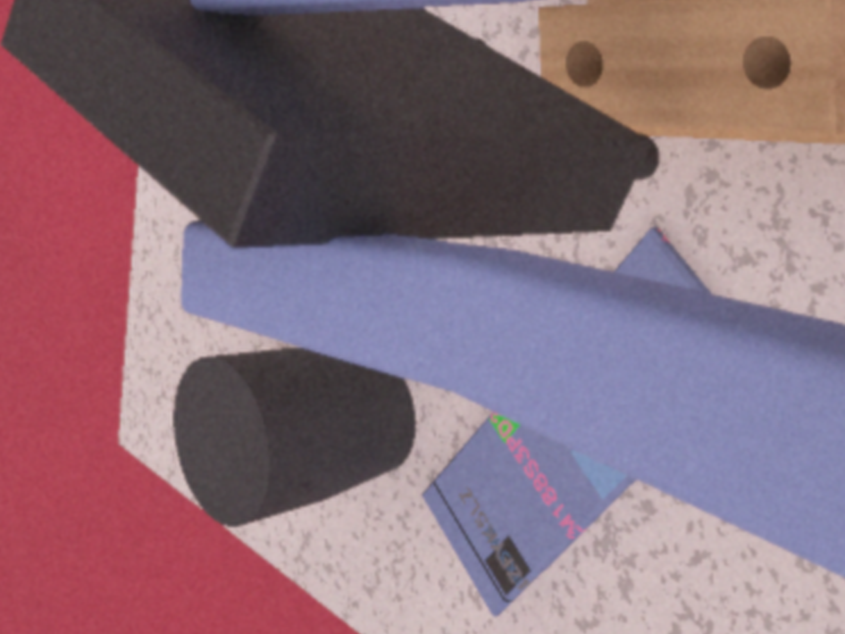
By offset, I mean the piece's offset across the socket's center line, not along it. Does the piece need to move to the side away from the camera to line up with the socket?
No
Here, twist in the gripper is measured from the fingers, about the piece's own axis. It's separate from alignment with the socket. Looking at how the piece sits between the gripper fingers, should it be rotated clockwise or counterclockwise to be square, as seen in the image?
Counterclockwise
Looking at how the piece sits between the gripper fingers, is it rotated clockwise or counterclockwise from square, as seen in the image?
Clockwise
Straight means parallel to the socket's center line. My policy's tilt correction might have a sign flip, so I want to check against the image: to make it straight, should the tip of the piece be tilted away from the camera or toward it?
The tip should be tilted toward the camera.
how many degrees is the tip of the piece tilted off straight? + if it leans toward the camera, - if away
-8°
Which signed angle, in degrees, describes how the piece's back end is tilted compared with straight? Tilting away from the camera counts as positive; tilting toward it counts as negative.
-8°
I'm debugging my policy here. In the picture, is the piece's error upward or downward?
Downward
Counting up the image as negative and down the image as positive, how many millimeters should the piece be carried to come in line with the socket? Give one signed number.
-3.9 mm
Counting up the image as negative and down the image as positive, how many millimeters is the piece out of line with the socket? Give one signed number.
+3.9 mm
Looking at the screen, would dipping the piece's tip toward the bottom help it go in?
No
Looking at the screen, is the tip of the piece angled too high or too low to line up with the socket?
Too low
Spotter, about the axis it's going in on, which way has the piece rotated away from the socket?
Clockwise
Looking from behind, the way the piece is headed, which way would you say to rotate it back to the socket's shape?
Counterclockwise.
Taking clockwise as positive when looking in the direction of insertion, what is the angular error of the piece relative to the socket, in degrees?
26°
